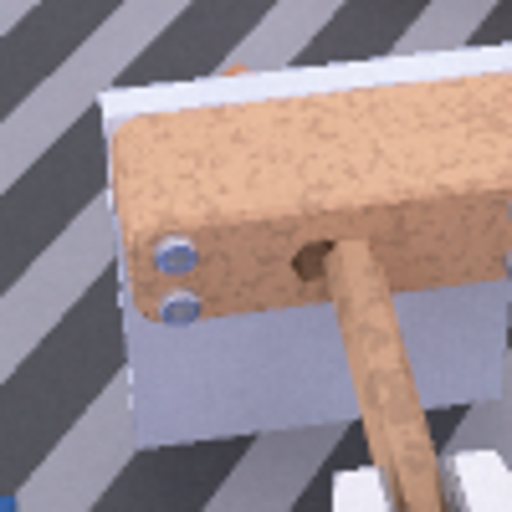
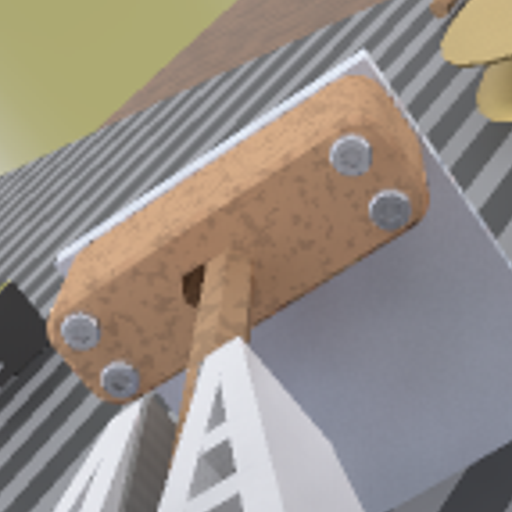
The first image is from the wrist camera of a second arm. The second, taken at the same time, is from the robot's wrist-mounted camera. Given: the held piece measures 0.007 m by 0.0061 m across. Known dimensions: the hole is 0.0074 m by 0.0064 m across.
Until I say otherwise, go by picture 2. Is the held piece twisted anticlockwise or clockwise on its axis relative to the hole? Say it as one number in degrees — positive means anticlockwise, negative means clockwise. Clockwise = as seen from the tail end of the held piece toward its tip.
-0.7
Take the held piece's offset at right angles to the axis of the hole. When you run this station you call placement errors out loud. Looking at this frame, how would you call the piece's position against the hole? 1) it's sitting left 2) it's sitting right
2
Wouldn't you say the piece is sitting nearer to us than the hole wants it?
Yes
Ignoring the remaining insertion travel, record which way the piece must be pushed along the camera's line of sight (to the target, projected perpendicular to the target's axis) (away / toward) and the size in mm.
Away, 2.9 mm
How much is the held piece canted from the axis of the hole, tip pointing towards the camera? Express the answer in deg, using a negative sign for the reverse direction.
+1.6
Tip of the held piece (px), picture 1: (351, 258)
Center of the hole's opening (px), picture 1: (318, 261)
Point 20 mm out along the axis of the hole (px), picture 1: (351, 380)
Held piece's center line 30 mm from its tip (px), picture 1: (401, 446)
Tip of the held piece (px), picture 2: (231, 273)
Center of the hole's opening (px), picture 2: (206, 288)
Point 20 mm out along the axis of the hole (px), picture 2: (193, 356)
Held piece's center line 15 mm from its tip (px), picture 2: (223, 325)
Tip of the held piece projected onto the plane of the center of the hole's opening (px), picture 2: (231, 272)
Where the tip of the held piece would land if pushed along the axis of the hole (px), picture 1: (350, 256)
